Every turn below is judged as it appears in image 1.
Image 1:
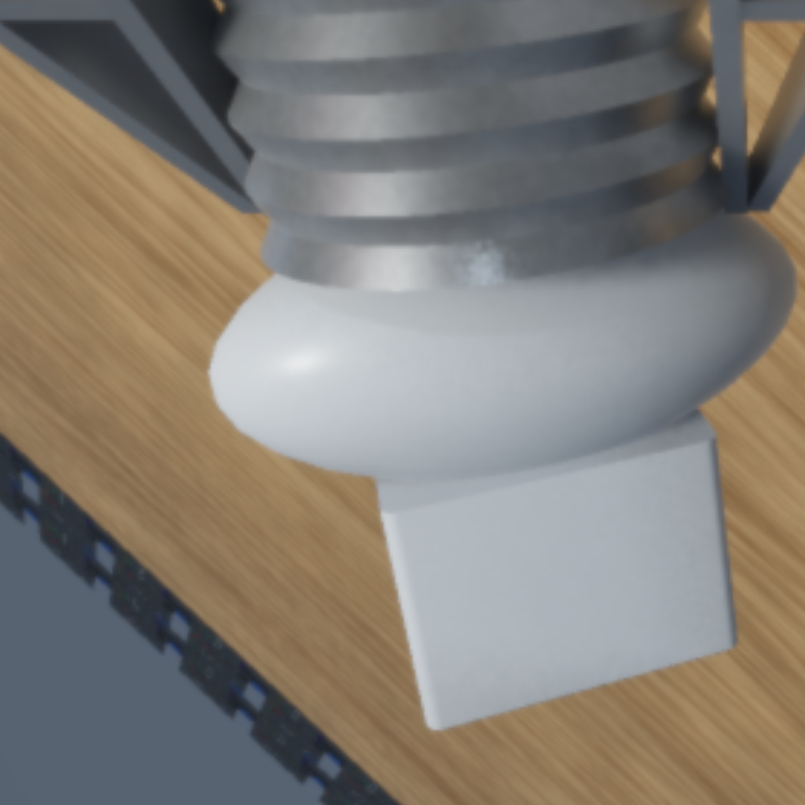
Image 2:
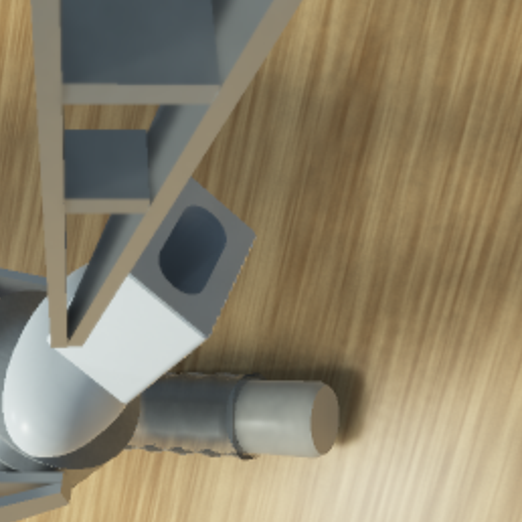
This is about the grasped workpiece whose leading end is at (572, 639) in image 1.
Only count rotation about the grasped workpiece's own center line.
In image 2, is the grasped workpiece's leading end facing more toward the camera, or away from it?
Toward
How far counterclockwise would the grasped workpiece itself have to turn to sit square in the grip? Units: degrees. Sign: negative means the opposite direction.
-19
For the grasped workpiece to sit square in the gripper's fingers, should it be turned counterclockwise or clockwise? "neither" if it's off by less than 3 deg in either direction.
Clockwise
